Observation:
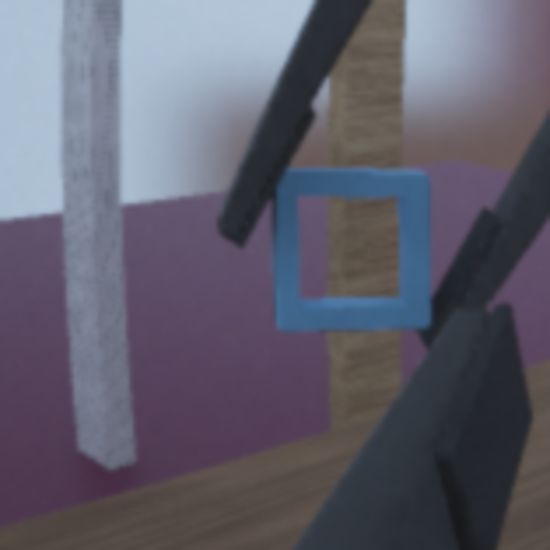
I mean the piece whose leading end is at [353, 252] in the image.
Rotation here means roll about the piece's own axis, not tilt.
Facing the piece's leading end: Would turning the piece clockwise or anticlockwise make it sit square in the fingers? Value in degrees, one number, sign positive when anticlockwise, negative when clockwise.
-29
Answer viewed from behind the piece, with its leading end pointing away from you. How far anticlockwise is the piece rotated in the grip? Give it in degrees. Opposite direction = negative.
-29
